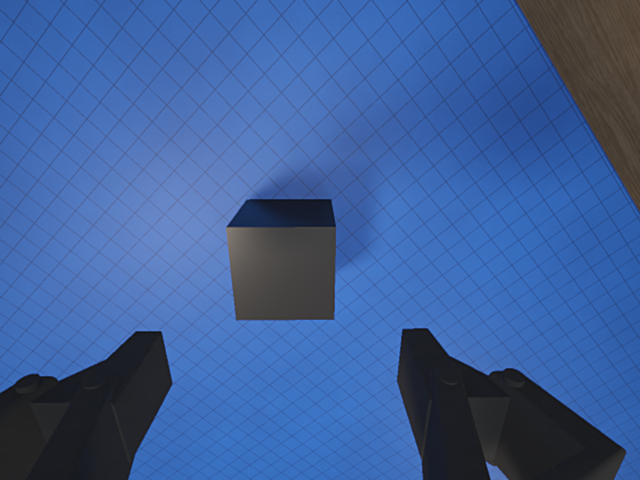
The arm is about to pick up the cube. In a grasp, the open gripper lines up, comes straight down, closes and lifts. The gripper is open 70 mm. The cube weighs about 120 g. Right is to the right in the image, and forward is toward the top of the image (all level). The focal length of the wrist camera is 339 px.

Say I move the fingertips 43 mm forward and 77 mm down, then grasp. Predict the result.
The fingers miss it, and close on air.

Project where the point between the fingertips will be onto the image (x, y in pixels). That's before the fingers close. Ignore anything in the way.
(294, 169)

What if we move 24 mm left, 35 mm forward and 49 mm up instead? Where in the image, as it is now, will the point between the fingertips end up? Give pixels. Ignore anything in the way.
(57, 402)

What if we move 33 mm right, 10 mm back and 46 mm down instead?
(369, 303)

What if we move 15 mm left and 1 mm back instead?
(234, 360)

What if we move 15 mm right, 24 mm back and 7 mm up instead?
(334, 435)

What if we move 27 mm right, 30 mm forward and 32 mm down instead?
(364, 227)

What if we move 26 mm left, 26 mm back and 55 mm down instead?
(242, 322)

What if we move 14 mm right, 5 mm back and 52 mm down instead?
(325, 285)
